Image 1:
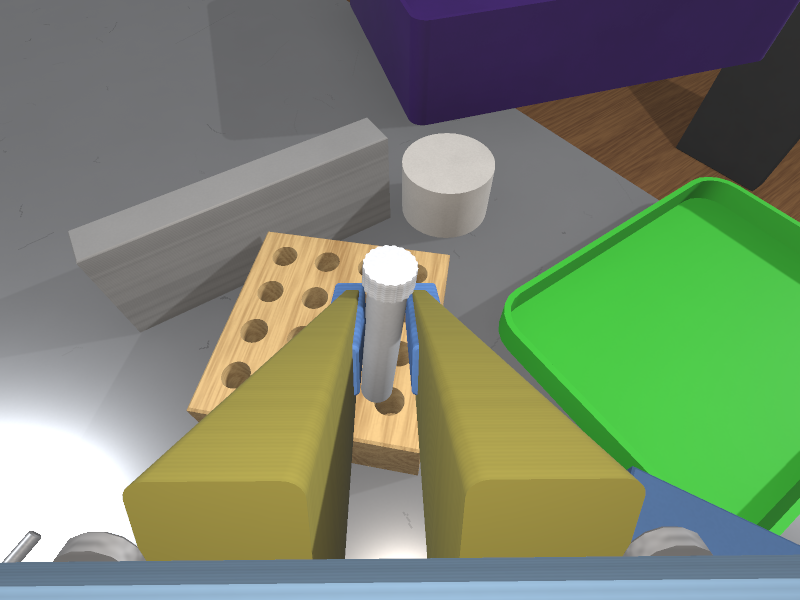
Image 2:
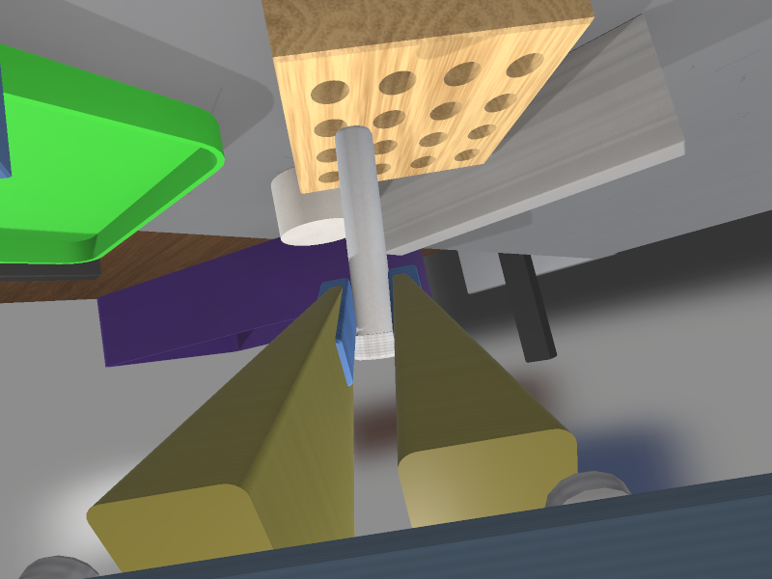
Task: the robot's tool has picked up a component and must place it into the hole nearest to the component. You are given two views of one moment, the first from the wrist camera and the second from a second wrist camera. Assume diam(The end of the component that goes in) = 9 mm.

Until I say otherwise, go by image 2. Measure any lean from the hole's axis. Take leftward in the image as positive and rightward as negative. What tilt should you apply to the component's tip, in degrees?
5°

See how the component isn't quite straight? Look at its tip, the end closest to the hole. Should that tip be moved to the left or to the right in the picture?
Left

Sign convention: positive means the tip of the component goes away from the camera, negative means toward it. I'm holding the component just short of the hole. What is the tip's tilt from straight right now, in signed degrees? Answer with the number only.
-5

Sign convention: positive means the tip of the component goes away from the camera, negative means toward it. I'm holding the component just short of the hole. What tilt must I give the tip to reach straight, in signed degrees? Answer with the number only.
5

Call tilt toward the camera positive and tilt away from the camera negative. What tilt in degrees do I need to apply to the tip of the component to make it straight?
-5°

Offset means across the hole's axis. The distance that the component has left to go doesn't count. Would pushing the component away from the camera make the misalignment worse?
No

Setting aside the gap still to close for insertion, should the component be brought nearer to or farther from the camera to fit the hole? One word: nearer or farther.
farther

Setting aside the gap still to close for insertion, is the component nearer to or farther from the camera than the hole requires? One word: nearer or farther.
nearer

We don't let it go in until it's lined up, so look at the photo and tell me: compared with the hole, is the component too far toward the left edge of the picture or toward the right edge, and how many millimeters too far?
Toward the right edge, 3 mm
